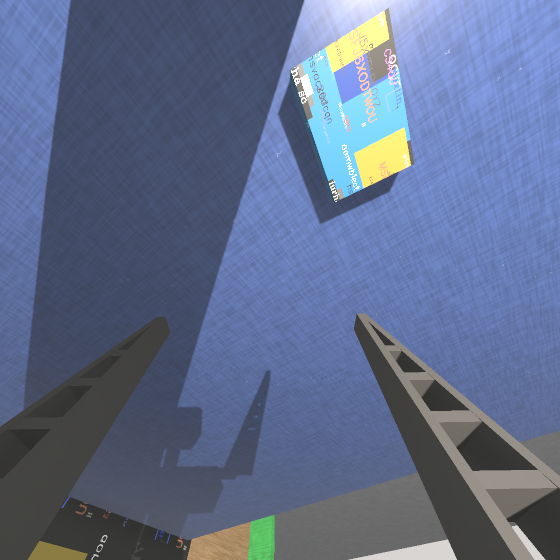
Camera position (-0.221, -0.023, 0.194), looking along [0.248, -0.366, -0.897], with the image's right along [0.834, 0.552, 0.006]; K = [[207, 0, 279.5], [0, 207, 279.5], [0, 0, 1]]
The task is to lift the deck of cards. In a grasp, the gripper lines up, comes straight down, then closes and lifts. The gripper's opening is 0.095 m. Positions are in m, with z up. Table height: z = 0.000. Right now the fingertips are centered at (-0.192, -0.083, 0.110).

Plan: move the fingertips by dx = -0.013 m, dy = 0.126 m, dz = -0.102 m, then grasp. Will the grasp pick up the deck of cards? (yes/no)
yes

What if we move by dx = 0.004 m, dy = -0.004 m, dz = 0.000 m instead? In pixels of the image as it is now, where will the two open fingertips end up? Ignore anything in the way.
(172, 332) and (355, 329)

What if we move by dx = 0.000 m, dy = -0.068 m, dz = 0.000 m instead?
(129, 397) and (280, 394)
